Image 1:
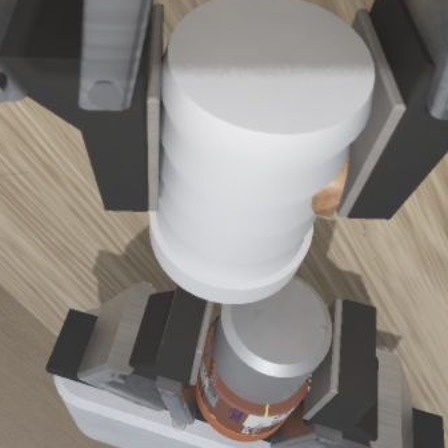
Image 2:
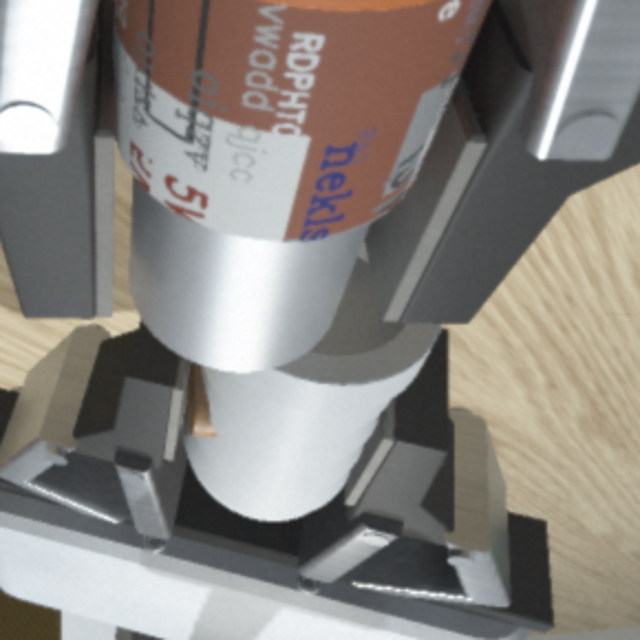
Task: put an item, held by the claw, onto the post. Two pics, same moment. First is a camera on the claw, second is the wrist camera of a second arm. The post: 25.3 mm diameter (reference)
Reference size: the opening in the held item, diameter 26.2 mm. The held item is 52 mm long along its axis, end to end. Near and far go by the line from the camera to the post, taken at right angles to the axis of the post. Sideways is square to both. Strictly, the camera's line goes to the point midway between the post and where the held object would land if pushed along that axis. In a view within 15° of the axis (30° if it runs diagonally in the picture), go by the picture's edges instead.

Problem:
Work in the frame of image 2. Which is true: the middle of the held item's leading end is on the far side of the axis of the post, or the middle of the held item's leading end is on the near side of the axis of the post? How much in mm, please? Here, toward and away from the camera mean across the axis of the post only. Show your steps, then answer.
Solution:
Image 2: leading end at (321, 277), post at (231, 288)
Image 1: leading end at (226, 229), post at (277, 316)
Let g be the gap along the axis, d the offset away from image 2's camera, and s the offset to the right in image 2
s ≈ 11.0 mm
In image 2 it looks -4.3 mm out along the axis: 0.58 g - 0.81 d + 0.07 s = -4.3
In image 1 it looks 11.0 mm out along the axis: 0.42 g + 0.74 d - 0.53 s = 11.0
Solving: g = 12.8 mm, d = 15.5 mm
Answer: 15.5 mm to the far side
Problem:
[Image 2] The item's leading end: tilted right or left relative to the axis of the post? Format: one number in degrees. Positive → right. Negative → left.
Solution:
0
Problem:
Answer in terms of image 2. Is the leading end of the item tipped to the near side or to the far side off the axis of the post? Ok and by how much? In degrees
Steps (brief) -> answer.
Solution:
Leading end at (321, 277)
50 mm back along its center line: (265, 438)
If it were straight, that would be at (269, 430)
The difference has a component of 9.1 px to the near side
At about 4.83 px/mm, that's 9.1 / 4.83 = 1.9 mm
Its tail end leans asin(1.9 / 50) = 2° that way, so its leading end points to the far side
Answer: 2° to the far side
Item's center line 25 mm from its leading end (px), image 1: (242, 164)
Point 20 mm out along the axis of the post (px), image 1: (297, 277)
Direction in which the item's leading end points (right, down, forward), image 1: [-0.01, 0.61, 0.79]
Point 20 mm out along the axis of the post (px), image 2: (214, 368)
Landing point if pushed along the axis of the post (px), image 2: (341, 220)
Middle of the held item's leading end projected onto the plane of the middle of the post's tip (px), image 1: (220, 256)
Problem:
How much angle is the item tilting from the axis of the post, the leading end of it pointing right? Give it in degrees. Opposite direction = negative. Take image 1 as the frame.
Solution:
-1
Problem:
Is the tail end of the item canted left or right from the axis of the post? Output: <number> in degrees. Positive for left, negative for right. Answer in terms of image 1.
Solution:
-1
